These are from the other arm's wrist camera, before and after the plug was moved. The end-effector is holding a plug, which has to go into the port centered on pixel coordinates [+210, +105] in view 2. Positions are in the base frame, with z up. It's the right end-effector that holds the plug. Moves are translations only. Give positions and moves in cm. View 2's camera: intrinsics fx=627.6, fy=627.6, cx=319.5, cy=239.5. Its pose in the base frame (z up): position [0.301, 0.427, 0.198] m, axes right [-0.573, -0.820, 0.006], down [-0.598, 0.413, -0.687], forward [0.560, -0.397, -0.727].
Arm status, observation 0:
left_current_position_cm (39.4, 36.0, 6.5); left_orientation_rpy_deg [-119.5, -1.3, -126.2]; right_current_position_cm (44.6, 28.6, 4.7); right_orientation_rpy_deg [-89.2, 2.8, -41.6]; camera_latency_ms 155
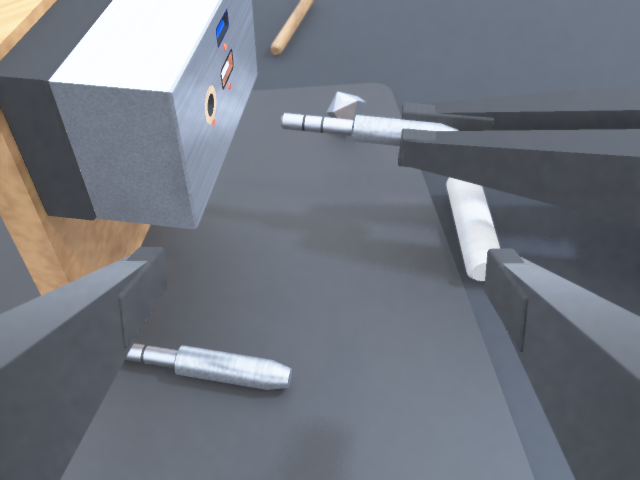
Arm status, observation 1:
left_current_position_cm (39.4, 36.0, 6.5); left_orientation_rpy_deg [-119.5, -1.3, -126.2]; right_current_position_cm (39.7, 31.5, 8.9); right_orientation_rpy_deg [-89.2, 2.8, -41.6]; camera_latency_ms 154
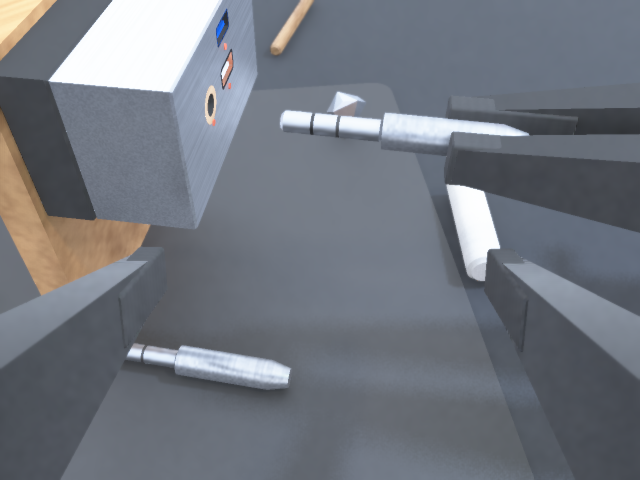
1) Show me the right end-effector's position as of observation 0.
(44.6, 28.6, 4.7)

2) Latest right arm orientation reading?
[-89.2, 2.8, -41.6]

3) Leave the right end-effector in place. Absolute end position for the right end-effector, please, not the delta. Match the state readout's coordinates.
(39.7, 31.5, 8.9)
